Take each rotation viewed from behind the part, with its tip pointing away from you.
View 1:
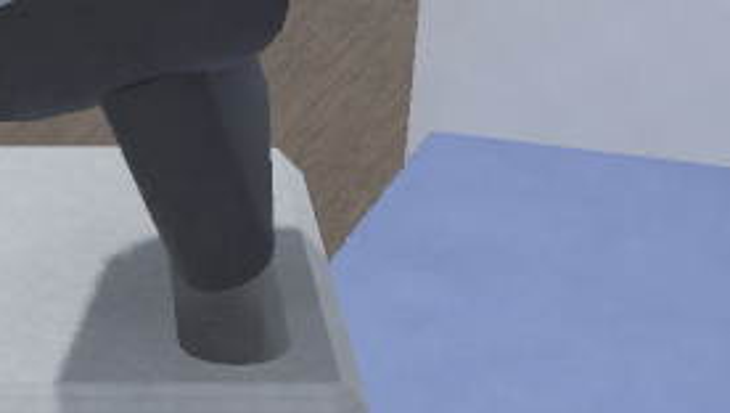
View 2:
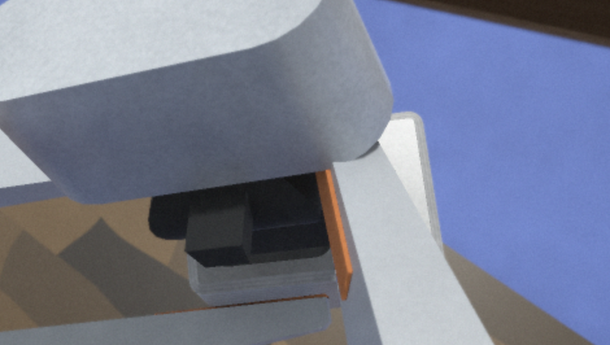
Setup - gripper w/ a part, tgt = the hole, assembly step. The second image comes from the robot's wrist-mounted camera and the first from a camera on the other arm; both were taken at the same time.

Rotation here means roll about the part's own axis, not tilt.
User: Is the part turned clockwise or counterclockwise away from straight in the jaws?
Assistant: Clockwise
